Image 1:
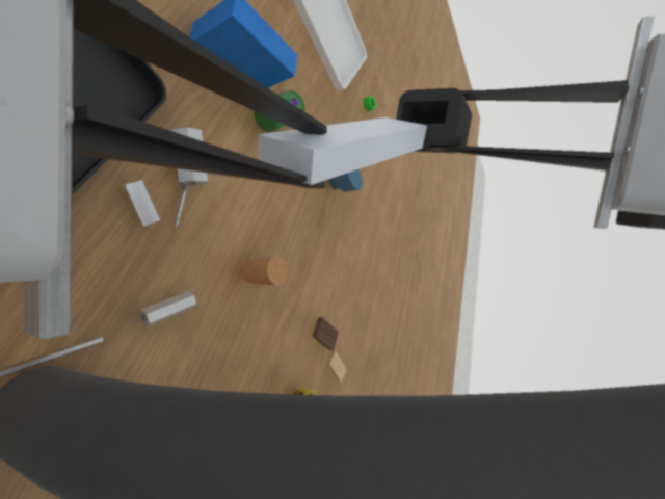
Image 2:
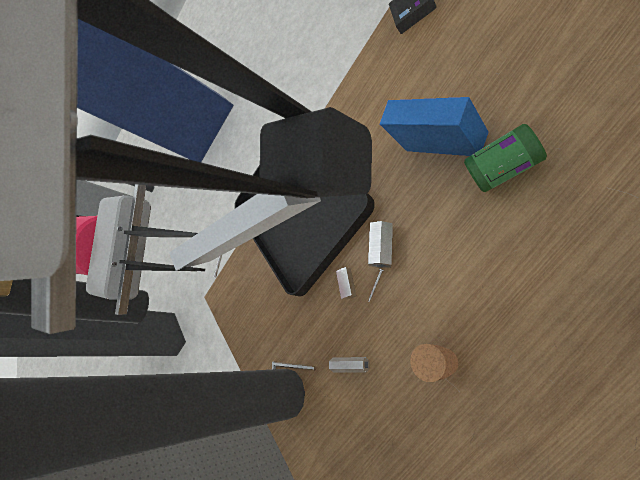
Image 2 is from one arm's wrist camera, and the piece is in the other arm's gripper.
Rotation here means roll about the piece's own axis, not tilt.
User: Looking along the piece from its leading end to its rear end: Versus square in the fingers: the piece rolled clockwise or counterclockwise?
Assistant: counterclockwise
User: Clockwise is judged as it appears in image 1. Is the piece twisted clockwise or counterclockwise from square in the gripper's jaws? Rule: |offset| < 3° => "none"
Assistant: clockwise
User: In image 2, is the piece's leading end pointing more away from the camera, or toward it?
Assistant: toward
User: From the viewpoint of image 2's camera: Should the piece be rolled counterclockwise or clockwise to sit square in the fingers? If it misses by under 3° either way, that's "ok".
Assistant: clockwise
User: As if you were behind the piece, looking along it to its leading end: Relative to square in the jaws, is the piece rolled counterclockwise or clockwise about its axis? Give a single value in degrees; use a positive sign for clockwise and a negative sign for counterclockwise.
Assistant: 19
